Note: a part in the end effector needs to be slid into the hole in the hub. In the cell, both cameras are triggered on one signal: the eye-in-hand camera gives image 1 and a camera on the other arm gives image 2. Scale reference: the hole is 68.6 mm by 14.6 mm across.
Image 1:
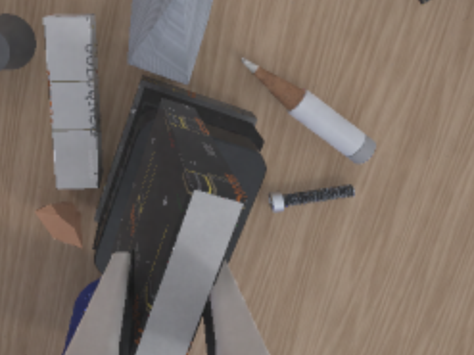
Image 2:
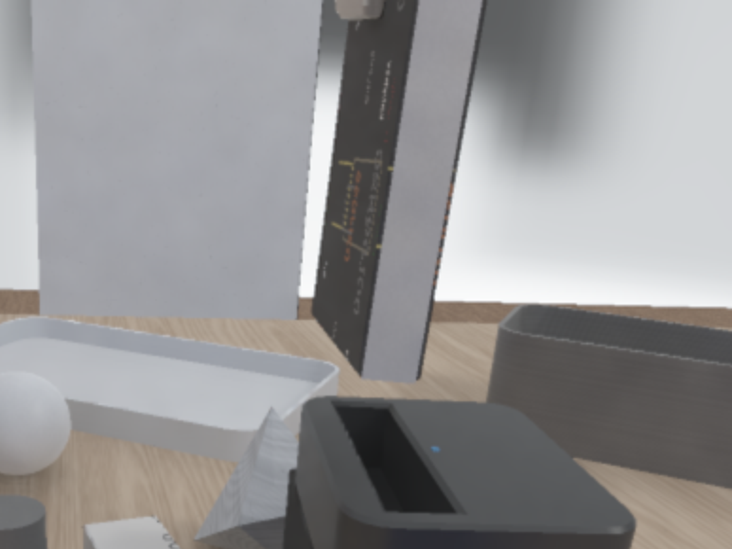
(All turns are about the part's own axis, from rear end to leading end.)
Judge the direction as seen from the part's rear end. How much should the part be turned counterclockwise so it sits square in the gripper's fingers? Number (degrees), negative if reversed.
18.0
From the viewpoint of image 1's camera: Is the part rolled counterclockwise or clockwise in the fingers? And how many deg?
Clockwise, 18.0°
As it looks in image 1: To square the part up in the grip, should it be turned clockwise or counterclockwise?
Counterclockwise
